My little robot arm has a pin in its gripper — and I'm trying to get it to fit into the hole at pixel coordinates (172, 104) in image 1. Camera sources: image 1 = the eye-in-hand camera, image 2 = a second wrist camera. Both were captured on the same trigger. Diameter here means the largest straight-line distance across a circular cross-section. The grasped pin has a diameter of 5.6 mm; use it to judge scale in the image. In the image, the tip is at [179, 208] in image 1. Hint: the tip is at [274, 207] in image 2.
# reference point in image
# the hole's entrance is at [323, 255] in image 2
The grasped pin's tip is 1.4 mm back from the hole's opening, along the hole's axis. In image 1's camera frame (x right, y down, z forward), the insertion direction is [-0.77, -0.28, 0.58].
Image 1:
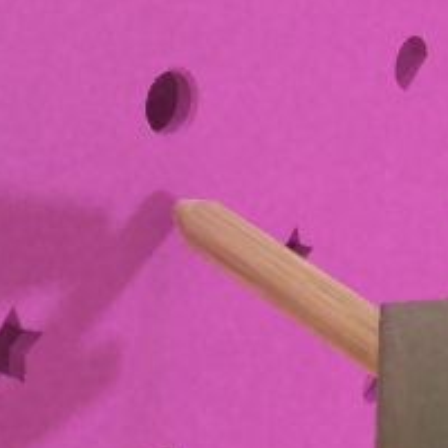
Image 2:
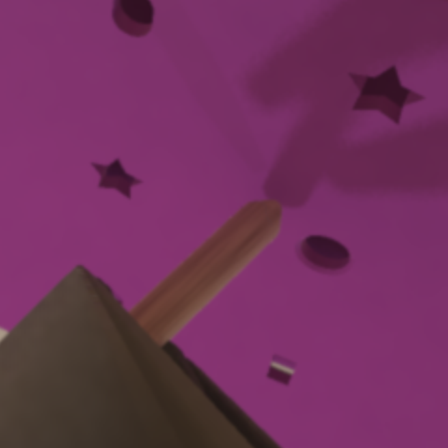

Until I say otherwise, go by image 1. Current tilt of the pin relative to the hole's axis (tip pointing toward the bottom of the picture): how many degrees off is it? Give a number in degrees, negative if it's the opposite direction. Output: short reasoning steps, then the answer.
Tip at [179, 208]
20 mm back along its center line: [324, 307]
If it were straight, that would be at [330, 255]
The difference has a component of 52.3 px toward the bottom of the picture
At about 10.3 px/mm, that's 52.3 / 10.3 = 5.1 mm
Its tail end leans asin(5.1 / 20) = 15° that way, so its tip points toward the top of the picture
=> -15
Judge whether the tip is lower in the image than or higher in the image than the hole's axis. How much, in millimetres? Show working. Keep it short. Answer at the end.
Tip at [179, 208], hole at [172, 104]
Gap along the axis ≈ 1.4 mm
Pushed straight in, it lands at [169, 205]
Its miss has a component of 98.3 px toward the bottom of the picture
Scale that way ≈ 9.71 px/mm
Offset = 98.3 / 9.71 = 10.1 mm
=> lower, 10.1 mm
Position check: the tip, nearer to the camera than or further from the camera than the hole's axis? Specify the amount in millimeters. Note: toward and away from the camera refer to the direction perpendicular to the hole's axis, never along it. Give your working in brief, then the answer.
Image 1: tip at [179, 208], hole at [172, 104]
Image 2: tip at [274, 207], hole at [323, 255]
Let g be the gap along the axis, d the offset away from image 1's camera, and s the offset downward in image 1
s ≈ 10.1 mm
In image 1 it looks 3.2 mm out along the axis: 0.73 g + 0.68 d - 0.03 s = 3.2
In image 2 it looks -8.0 mm across the axis (right is positive): -0.88 d - 0.47 s = -8.0
Solving: g = 1.4 mm, d = 3.7 mm
=> further, 3.7 mm
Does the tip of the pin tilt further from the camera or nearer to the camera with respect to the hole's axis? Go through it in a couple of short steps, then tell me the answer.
If it were straight, the pin would be seen about 49° from end-on
It's seen about 58° from end-on
Its tail end leans 58 - 49 = 9° further from the camera, so its tip points nearer to the camera
=> nearer
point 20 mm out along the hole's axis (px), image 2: [271, 373]
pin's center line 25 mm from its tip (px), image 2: [161, 313]
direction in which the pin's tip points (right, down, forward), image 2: [0.66, -0.54, 0.52]
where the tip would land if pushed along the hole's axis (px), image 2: [277, 199]
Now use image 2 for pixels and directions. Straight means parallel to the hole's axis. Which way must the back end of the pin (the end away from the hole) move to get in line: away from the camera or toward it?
Away from the camera
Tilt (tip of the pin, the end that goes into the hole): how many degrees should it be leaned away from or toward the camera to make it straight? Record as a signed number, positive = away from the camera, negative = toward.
-9°
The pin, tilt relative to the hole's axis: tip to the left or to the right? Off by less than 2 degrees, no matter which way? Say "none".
right
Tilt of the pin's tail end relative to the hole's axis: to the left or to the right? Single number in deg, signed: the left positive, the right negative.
14
